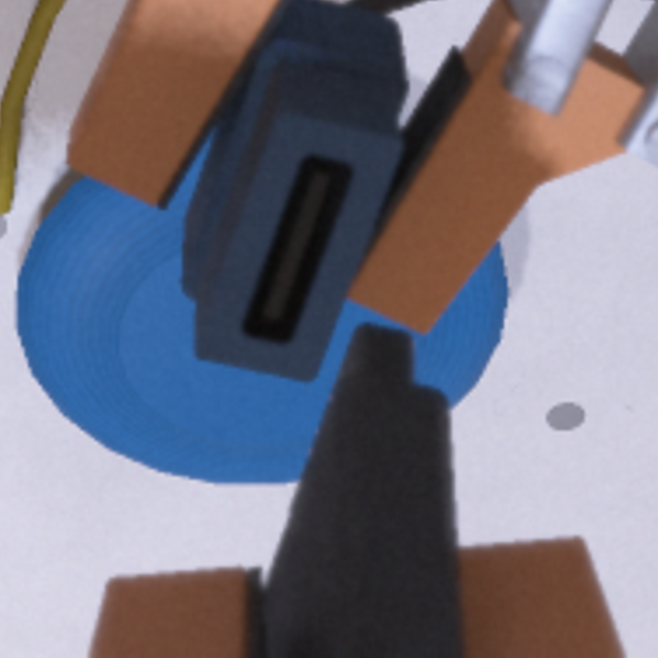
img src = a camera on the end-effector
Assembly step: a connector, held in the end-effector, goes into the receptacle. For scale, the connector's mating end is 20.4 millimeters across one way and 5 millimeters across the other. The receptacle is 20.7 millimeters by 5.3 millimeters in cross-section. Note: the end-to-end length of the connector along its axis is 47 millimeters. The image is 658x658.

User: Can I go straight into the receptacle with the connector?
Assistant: No. Swing the connector's rear end 3 degrees right, pivoting on its tip. Shift the connector 3.7 mm left and 2.5 mm to the far side. Then slide it straight in.
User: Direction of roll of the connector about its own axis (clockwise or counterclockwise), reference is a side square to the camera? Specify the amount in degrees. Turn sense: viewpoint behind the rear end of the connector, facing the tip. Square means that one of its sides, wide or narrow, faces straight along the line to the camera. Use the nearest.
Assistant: 17 degrees clockwise
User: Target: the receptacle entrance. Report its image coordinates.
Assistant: (297, 250)
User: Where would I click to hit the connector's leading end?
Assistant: (350, 425)
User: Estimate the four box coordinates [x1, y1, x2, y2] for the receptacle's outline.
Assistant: [242, 156, 352, 342]
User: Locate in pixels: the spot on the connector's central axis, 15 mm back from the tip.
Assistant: (349, 558)
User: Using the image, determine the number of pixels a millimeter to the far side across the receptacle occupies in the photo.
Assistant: 9.1
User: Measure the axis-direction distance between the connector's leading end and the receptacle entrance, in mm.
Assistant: 30.2
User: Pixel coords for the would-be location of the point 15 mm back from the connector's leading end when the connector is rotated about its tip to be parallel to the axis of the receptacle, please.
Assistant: (359, 551)
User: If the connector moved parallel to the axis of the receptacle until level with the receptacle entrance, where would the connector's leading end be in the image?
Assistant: (335, 224)
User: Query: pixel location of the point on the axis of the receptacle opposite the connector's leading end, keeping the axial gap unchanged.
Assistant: (305, 455)
